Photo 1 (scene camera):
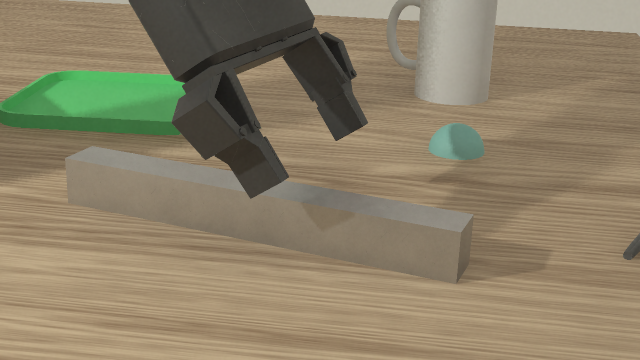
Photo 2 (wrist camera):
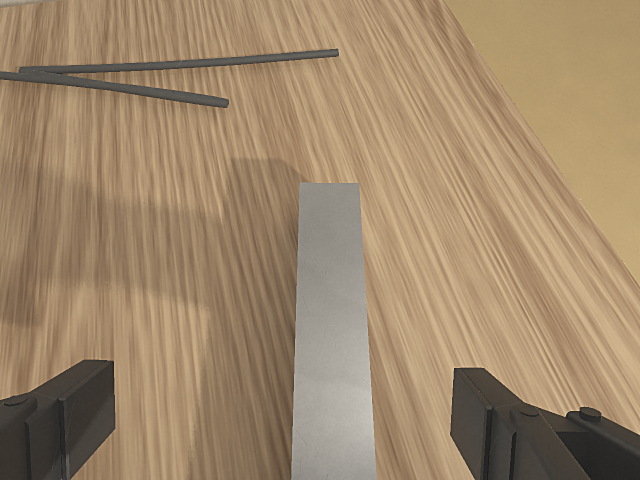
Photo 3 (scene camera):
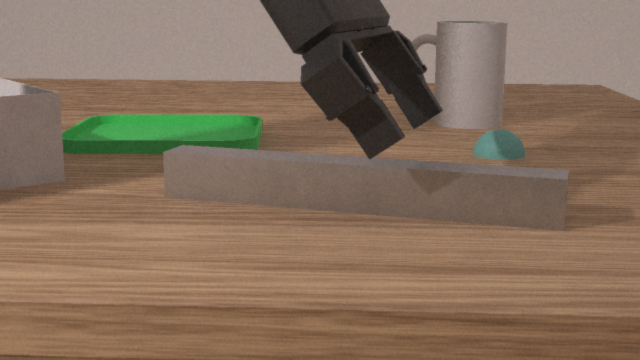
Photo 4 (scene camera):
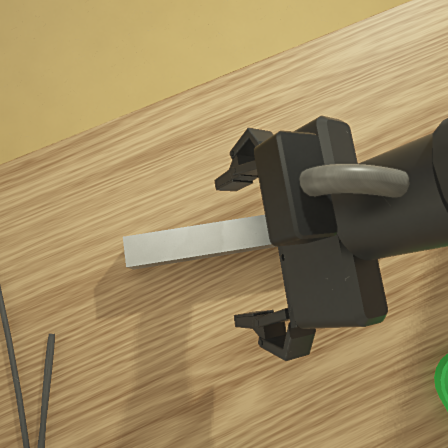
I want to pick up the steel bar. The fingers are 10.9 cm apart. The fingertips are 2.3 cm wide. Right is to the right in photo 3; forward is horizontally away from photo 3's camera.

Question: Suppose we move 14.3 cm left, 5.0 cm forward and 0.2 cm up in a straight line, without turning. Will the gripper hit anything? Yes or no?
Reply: No
